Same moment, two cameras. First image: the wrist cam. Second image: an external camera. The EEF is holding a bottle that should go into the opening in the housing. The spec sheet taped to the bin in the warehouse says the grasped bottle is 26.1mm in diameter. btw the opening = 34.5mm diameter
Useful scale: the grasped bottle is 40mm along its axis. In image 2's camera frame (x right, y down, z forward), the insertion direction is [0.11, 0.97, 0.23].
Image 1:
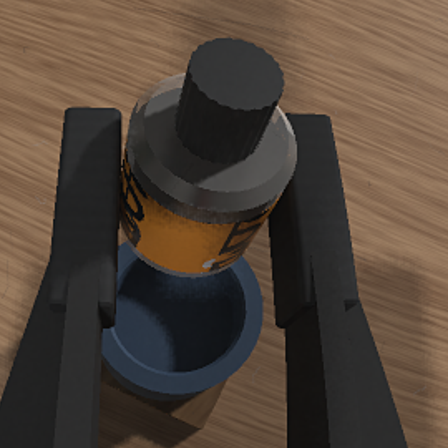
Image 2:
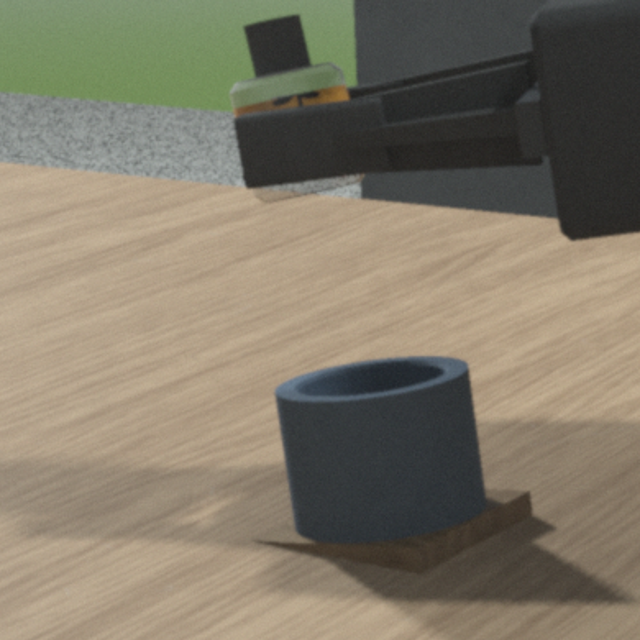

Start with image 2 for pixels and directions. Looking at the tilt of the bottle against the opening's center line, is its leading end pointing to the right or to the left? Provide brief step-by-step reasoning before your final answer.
Leading end at (312, 192)
30 mm back along its center line: (281, 63)
If it were straight, that would be at (293, 61)
The difference has a component of 12.2 px to the left
At about 4.44 px/mm, that's 12.2 / 4.44 = 2.7 mm
Its back end leans asin(2.7 / 30) = 5° that way, so its leading end points to the right
Answer: right

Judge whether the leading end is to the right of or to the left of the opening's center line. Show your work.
Leading end at (312, 192), opening at (371, 378)
Gap along the axis ≈ 44.9 mm
Pushed straight in, it lands at (340, 383)
Its miss has a component of 32.2 px to the left
Scale that way ≈ 4.31 px/mm
Offset = 32.2 / 4.31 = 7.5 mm
Answer: left

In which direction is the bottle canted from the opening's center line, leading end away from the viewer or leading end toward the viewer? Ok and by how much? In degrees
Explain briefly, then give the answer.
If it were straight, the bottle would be seen about 83° from end-on
It's seen about 89° from end-on
Its back end leans 89 - 83 = 6° away from the viewer, so its leading end points toward the viewer
Answer: 6° toward

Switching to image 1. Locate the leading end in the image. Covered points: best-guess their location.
(184, 217)

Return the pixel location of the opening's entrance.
(177, 307)

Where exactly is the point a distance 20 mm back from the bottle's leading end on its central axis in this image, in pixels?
(207, 157)

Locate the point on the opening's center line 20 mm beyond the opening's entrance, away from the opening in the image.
(185, 287)

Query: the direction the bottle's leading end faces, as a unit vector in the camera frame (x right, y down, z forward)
[-0.09, 0.61, 0.79]

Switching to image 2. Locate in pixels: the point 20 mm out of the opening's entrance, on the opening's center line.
(360, 294)

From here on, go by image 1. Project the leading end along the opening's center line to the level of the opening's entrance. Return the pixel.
(168, 280)

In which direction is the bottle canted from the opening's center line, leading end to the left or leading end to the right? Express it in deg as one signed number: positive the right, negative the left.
-5

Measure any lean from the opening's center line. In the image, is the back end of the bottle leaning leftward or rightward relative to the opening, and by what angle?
Rightward, 5°

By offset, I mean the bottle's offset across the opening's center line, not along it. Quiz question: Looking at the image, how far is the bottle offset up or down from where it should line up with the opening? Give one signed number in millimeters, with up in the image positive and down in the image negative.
+7.2 mm
